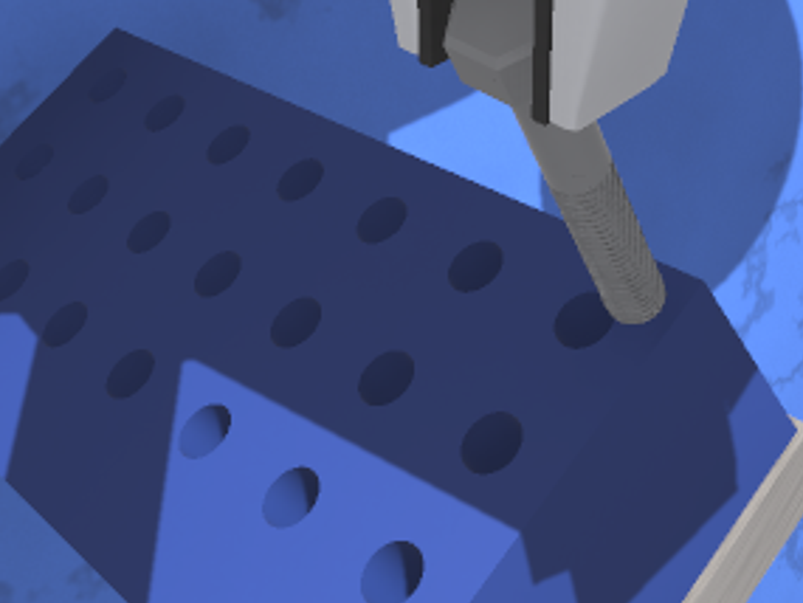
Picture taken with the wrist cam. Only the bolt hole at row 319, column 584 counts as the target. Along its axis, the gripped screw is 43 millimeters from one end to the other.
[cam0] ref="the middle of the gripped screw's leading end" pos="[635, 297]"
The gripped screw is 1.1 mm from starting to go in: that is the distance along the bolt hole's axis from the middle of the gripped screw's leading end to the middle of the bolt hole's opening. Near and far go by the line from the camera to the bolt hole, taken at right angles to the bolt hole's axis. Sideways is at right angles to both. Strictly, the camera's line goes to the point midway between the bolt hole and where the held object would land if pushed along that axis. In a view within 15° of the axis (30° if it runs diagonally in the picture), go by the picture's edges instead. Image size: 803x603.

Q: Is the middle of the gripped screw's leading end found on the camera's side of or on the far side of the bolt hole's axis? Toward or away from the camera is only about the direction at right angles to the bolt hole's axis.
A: camera's side
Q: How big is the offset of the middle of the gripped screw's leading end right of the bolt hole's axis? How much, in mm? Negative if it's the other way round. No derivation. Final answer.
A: +5.2
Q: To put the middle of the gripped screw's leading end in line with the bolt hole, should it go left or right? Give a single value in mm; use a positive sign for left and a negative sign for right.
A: +5.2
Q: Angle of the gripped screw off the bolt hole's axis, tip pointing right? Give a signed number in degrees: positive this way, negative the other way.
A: -5.3
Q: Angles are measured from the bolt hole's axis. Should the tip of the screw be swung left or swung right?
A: It should be swung right.
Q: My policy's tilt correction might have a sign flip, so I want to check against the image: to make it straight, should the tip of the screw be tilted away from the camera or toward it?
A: The tip should be tilted toward the camera.
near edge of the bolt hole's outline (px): [598, 341]
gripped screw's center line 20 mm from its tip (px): [583, 180]
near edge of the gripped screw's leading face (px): [651, 320]
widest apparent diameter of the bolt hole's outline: 67 px
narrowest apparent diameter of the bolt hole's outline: 50 px
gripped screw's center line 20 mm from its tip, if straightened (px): [546, 166]
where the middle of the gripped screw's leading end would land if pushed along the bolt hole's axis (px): [640, 304]
